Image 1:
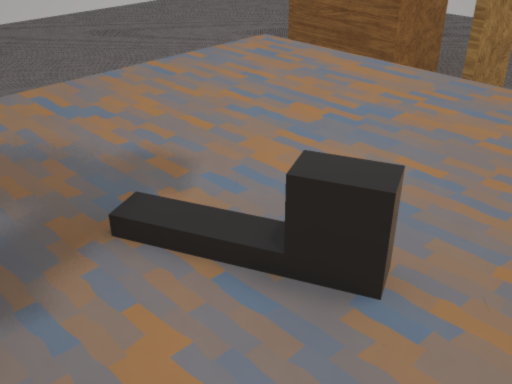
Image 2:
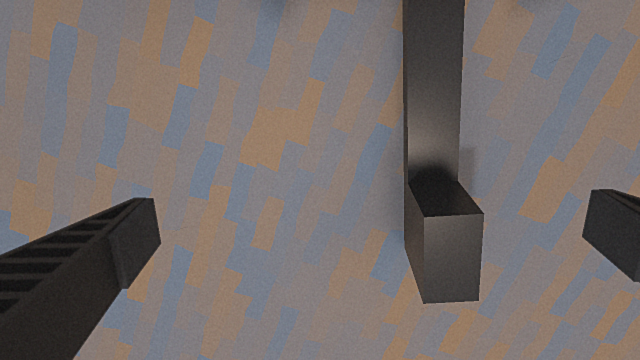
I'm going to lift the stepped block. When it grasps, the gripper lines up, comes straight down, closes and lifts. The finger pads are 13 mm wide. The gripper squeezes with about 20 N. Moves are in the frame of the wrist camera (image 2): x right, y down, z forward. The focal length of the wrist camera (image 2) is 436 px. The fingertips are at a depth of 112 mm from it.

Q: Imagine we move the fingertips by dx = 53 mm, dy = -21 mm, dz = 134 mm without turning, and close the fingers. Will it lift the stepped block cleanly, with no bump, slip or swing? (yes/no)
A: no

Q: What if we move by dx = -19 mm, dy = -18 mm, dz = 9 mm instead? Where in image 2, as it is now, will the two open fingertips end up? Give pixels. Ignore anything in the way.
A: (103, 155) and (496, 147)
